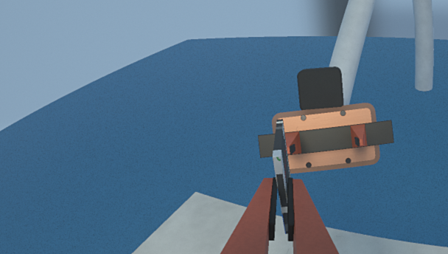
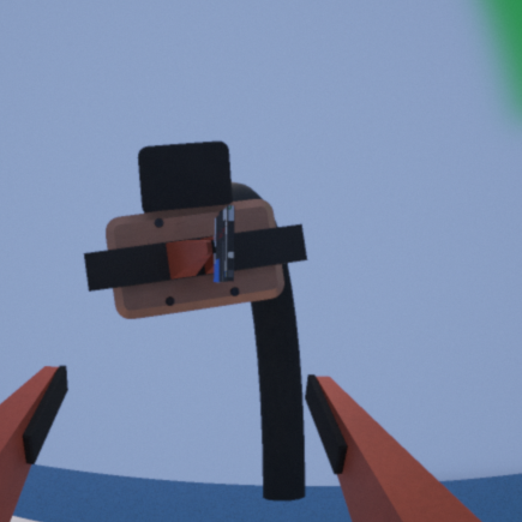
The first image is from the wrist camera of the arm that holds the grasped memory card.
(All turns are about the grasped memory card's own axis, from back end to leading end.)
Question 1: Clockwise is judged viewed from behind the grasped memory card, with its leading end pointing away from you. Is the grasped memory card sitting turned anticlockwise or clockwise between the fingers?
anticlockwise
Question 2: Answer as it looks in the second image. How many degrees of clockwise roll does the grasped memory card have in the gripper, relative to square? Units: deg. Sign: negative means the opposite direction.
9
